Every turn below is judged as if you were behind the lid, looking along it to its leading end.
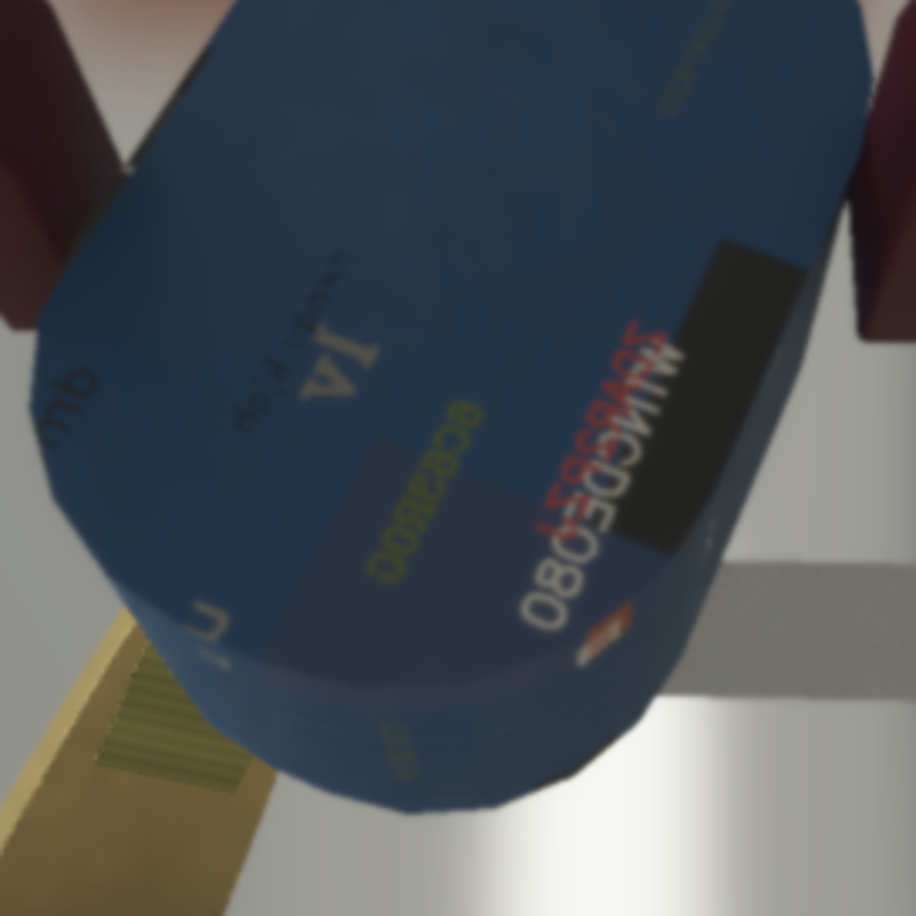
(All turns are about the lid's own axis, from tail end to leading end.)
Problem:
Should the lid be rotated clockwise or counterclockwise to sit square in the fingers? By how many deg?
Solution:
Counterclockwise, 23°
